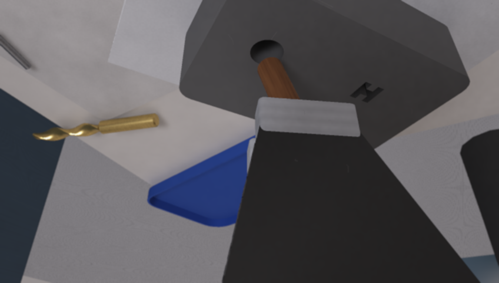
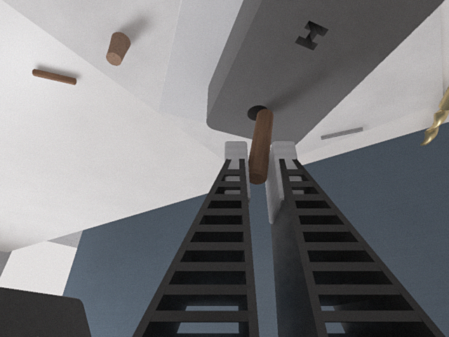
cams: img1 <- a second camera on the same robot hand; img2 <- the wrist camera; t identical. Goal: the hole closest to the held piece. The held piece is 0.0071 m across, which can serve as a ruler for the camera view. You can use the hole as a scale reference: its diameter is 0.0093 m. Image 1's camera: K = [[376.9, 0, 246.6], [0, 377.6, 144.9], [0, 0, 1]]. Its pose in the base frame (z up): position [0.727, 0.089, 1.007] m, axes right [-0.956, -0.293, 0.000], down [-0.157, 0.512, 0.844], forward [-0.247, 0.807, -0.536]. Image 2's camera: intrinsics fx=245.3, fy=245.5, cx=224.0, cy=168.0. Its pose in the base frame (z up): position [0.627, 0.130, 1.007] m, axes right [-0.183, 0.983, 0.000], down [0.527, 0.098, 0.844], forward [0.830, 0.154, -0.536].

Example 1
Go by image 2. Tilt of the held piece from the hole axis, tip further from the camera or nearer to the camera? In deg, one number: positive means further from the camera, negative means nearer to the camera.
15
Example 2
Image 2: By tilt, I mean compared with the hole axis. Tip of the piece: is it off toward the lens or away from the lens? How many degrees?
Away from the lens, 15°
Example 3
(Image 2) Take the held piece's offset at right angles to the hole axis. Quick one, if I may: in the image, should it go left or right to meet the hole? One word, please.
left
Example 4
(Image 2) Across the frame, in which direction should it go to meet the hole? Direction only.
left
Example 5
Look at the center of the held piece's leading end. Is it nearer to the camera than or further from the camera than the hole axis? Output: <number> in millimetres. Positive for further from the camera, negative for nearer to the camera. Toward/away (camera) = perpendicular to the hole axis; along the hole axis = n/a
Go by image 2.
-0.3
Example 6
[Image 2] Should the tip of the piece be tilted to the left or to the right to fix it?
The tip should be tilted to the left.
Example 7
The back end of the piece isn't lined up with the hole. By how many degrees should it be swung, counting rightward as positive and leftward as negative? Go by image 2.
+9°
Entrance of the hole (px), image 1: (266, 52)
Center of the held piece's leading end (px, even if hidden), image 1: (268, 66)
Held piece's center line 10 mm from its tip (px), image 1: (279, 88)
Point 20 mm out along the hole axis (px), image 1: (269, 110)
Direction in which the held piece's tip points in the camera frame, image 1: [-0.23, -0.72, 0.66]
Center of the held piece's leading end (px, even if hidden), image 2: (265, 115)
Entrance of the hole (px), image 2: (257, 113)
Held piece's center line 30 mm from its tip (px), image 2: (258, 163)
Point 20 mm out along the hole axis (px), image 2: (261, 150)
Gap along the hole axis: 2.1 mm
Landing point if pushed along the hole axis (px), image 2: (265, 111)
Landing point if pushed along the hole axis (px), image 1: (268, 60)
